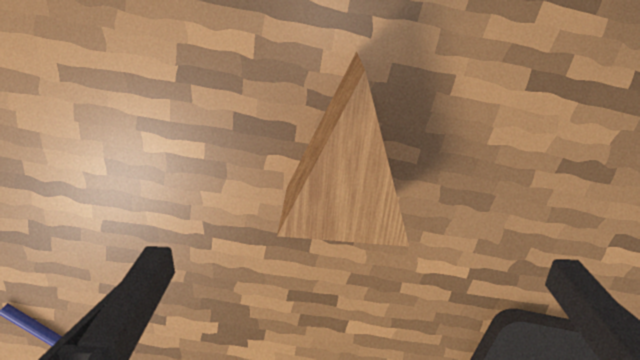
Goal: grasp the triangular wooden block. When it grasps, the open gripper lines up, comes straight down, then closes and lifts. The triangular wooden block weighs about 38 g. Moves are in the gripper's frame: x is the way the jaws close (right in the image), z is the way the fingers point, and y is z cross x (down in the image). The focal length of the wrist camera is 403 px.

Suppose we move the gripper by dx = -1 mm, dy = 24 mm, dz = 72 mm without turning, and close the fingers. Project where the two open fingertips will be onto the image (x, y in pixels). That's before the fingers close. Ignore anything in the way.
(237, 203) and (447, 210)

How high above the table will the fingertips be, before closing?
15 mm

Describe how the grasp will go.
It's held firmly, and lifts cleanly.

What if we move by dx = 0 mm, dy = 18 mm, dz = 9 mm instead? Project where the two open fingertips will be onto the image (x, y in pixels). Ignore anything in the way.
(193, 292) and (514, 302)

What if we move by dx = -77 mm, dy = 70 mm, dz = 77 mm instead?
(89, 275) and (273, 281)

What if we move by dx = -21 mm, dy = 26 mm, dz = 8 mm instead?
(121, 314) and (434, 324)

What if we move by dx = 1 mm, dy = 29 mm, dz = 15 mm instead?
(208, 307) and (502, 316)

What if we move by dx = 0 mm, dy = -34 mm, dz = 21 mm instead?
(184, 99) and (543, 109)

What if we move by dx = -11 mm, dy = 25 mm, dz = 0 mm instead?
(145, 333) and (481, 344)

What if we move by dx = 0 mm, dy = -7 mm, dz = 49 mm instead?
(220, 155) and (482, 163)
